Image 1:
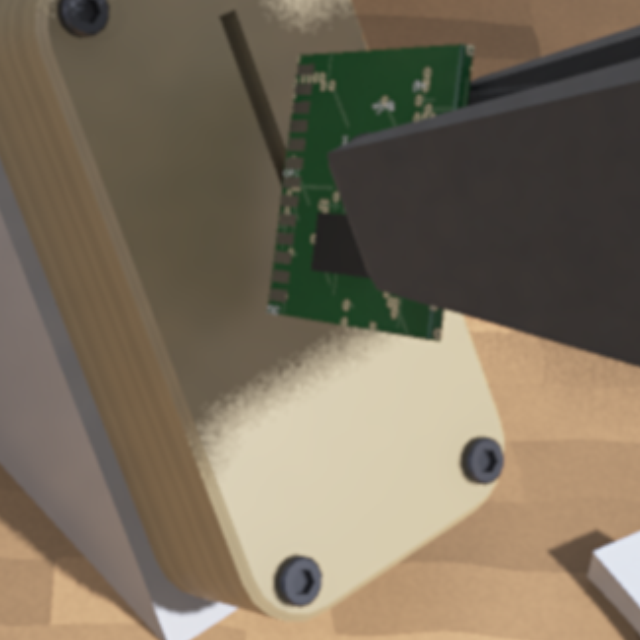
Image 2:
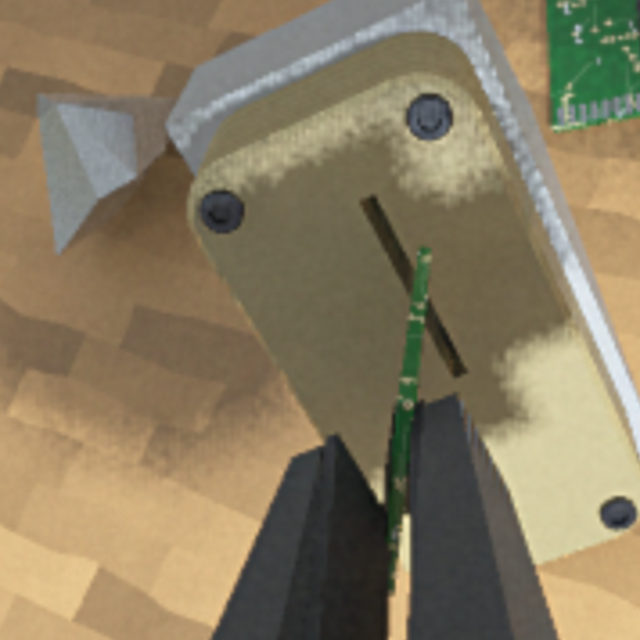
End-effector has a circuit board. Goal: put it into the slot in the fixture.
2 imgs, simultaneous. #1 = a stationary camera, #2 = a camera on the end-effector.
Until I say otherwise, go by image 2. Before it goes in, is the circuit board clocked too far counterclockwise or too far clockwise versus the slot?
clockwise
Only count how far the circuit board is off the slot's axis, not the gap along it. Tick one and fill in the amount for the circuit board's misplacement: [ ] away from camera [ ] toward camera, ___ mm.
Away from camera, 5.4 mm
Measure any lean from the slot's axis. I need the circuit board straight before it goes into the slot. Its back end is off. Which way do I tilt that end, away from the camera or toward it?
Toward the camera.
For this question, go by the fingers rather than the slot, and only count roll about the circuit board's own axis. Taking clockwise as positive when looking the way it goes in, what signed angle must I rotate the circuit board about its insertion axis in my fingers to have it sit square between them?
-30°
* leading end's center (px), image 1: (288, 183)
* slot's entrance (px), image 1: (271, 134)
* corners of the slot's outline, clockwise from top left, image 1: (218, 16), (235, 9), (323, 250), (307, 258)
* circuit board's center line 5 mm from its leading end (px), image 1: (311, 185)
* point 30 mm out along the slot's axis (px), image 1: (442, 118)
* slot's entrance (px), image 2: (416, 291)
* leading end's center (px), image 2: (416, 341)
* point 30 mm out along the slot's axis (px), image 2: (416, 424)
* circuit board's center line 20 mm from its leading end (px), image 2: (404, 439)
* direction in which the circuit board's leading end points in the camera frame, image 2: [0.07, -0.58, 0.81]
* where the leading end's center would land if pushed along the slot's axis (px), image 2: (416, 328)
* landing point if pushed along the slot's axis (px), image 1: (271, 184)
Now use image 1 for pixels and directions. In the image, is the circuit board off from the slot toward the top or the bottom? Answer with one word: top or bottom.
bottom
